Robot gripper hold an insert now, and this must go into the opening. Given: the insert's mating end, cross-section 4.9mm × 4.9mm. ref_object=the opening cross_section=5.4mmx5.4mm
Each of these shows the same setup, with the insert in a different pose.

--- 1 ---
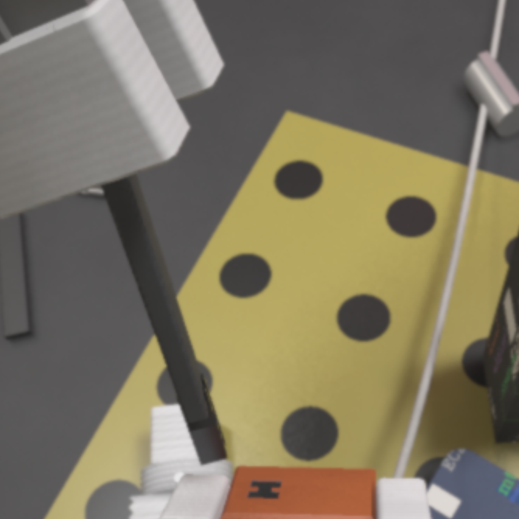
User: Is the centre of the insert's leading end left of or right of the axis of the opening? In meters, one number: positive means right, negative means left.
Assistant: -0.009

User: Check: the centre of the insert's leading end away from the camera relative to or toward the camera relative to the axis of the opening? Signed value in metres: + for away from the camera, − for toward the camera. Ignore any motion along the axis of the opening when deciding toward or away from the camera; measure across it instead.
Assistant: 0.002

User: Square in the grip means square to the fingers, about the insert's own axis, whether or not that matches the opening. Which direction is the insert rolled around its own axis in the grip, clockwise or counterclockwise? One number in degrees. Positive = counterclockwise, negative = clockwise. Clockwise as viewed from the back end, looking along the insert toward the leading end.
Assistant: 18

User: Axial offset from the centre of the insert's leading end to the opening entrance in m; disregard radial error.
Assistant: 0.007 m

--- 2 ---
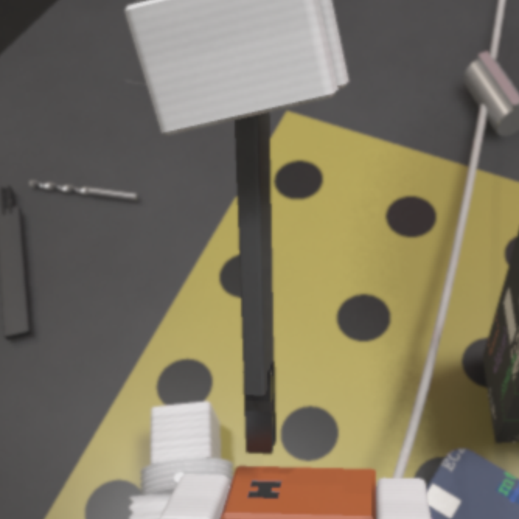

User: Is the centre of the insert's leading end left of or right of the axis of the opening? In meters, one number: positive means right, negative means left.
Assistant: 0.000

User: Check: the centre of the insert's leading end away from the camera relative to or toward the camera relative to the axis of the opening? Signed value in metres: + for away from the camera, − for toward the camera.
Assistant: 0.004

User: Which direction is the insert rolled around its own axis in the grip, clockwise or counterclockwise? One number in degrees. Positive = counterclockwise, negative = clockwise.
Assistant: 0

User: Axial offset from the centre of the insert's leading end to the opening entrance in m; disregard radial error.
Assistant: 0.006 m

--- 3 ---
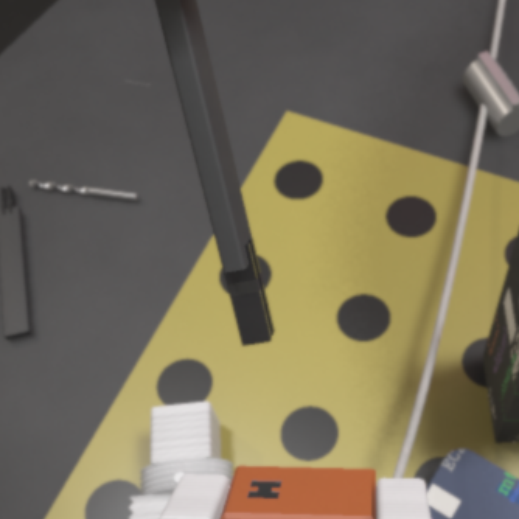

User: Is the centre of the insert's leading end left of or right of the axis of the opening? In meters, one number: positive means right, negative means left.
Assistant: 0.000

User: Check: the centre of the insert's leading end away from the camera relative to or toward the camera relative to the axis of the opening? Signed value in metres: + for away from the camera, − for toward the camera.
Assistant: 0.000

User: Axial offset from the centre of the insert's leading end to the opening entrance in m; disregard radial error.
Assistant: 0.030 m

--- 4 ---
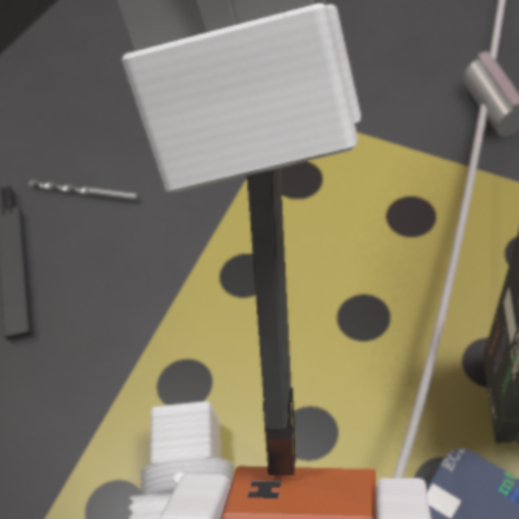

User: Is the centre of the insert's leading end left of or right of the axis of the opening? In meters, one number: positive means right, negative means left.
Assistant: 0.003

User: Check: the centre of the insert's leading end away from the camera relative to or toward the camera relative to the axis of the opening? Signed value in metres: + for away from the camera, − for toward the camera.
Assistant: 0.004

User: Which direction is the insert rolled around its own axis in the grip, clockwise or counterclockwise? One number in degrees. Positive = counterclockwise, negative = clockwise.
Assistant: 0

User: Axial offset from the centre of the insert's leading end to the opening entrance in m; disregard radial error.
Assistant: 0.002 m

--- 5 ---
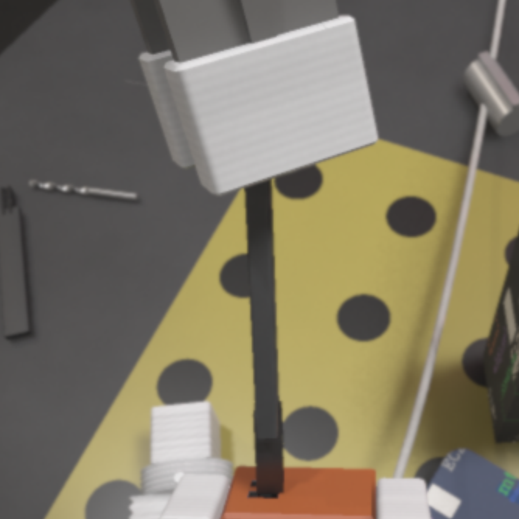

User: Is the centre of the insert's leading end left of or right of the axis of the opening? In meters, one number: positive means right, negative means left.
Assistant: 0.001

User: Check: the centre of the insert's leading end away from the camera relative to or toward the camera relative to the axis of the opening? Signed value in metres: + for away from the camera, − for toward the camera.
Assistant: 0.001

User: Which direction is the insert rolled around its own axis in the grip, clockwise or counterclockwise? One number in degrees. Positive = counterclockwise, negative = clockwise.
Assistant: -20

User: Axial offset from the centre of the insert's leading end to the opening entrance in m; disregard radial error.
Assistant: 0.000 m

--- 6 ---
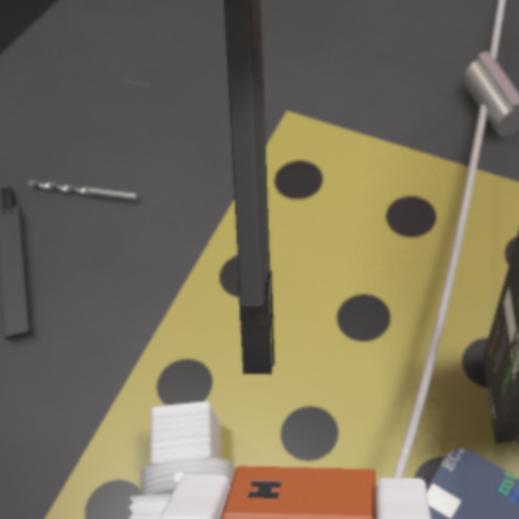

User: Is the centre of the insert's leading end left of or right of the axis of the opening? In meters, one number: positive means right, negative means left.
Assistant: 0.000

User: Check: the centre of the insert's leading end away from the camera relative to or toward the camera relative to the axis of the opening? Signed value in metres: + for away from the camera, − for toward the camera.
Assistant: 0.000

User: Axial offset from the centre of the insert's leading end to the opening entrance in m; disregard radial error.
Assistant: 0.025 m

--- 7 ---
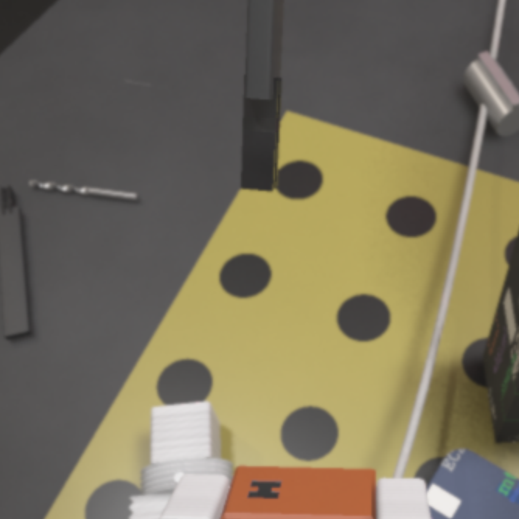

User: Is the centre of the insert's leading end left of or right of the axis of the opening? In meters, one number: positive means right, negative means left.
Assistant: 0.001

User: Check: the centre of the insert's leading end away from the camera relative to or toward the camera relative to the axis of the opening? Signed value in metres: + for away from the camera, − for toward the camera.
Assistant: 0.001

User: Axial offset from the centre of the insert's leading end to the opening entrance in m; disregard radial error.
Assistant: 0.055 m

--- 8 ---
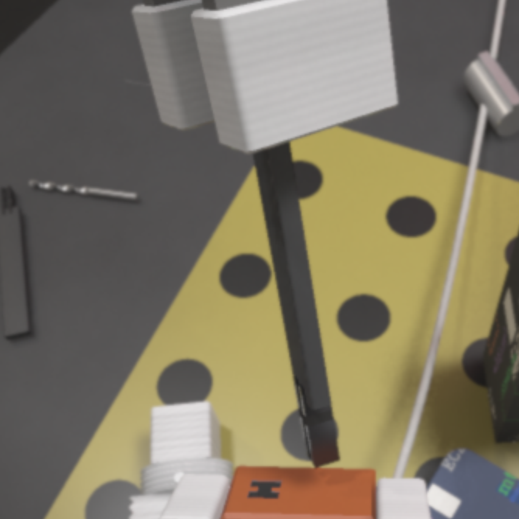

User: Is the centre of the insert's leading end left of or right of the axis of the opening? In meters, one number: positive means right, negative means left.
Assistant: 0.011

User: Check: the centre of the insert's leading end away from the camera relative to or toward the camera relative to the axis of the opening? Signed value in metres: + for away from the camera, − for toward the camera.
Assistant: 0.000

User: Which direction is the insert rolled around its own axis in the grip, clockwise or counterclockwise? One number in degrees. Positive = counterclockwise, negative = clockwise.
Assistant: -14

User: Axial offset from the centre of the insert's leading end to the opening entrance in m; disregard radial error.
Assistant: 0.006 m
